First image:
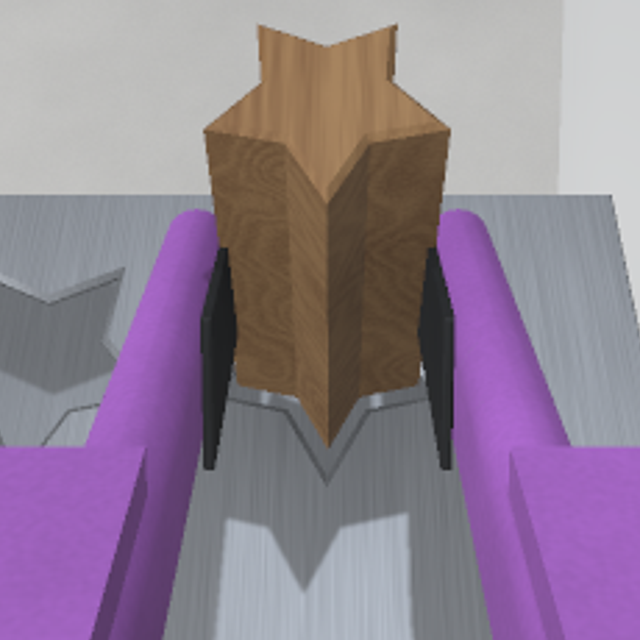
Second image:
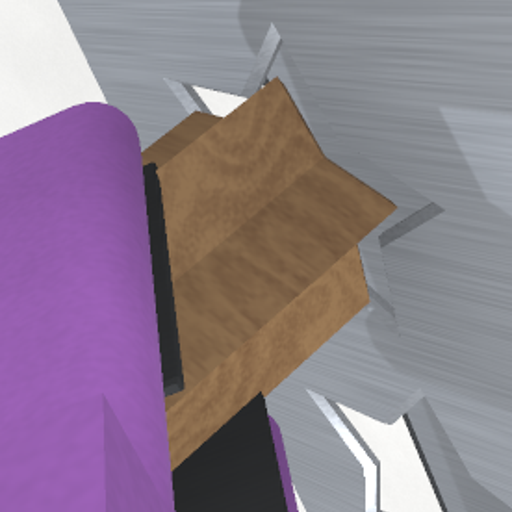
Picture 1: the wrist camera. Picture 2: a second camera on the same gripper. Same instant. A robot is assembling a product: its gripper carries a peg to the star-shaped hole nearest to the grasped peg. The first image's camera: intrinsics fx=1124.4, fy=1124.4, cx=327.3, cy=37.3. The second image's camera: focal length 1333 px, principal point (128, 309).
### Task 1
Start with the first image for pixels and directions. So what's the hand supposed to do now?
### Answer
It's lined up and straight, so push it straight in.
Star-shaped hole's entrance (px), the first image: (327, 357)
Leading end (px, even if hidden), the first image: (328, 360)
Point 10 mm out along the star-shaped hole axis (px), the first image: (326, 325)
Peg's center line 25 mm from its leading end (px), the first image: (327, 274)
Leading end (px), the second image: (301, 184)
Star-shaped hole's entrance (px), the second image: (299, 184)
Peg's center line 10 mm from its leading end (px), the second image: (233, 241)
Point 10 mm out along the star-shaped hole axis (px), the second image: (230, 241)
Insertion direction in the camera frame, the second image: [0.72, -0.60, 0.36]
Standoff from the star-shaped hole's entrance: 0 mm
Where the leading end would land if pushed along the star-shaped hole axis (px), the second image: (302, 183)
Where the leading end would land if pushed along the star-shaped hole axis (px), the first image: (328, 361)
